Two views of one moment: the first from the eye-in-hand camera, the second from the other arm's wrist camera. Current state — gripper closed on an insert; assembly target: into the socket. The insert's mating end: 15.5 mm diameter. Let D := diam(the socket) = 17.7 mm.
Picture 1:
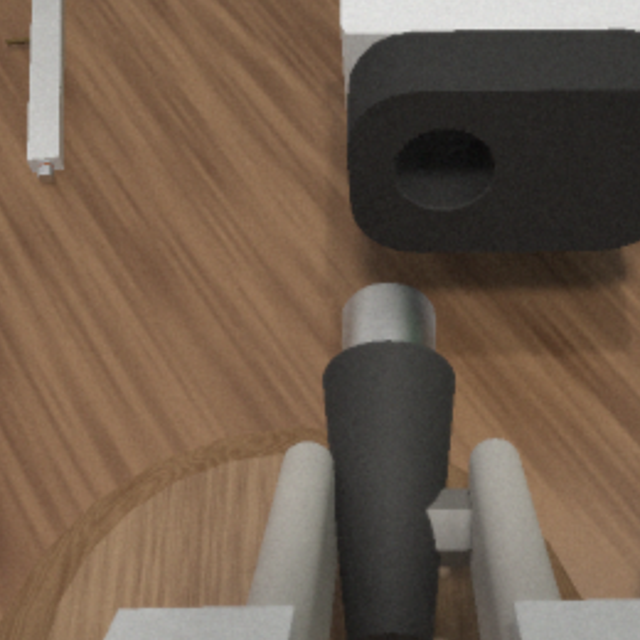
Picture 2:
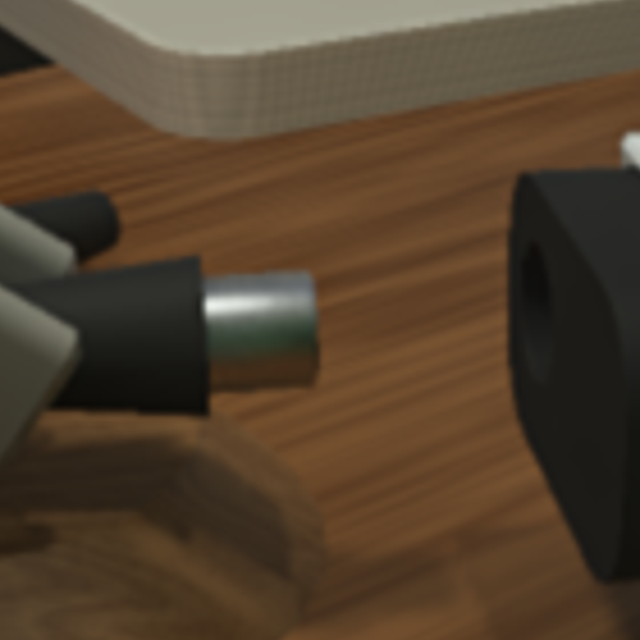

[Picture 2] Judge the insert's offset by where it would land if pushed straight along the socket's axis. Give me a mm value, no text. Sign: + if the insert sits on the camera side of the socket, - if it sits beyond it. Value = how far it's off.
-11.3

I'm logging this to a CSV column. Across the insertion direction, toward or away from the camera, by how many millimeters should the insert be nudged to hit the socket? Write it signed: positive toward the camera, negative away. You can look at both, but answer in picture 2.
11.3
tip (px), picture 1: [389, 312]
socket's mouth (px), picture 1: [444, 171]
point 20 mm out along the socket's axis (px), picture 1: [448, 256]
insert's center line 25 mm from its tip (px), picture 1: [389, 437]
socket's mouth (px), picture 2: [536, 311]
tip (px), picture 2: [312, 329]
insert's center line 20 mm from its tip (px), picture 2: [160, 338]
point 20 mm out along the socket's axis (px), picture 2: [381, 321]
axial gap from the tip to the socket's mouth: 27.7 mm
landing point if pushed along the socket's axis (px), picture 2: [518, 316]
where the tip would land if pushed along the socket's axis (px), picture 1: [388, 193]
